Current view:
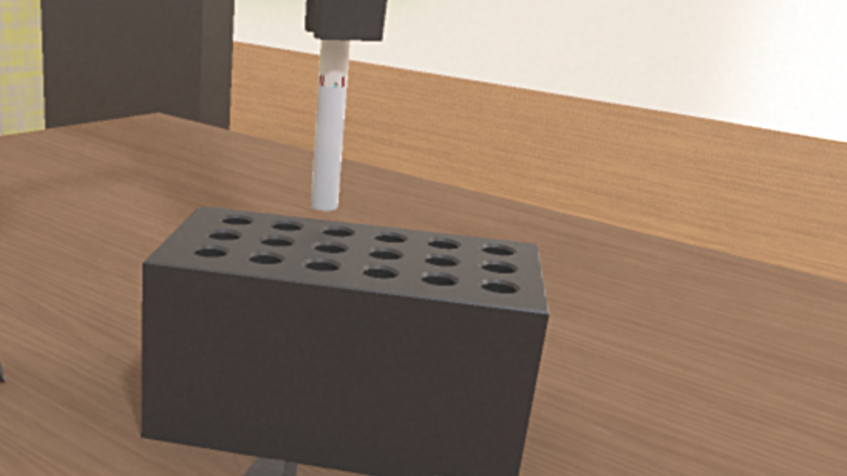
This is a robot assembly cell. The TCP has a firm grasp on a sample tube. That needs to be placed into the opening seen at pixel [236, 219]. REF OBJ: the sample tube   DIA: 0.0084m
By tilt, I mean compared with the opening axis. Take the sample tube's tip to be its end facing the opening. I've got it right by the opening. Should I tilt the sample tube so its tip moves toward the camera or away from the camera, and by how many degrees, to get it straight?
Tip away from the camera, 4°
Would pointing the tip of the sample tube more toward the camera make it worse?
Yes
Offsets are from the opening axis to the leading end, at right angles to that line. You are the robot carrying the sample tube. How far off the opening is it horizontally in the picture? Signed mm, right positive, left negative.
+26.5 mm
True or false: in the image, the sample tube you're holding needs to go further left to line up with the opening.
True
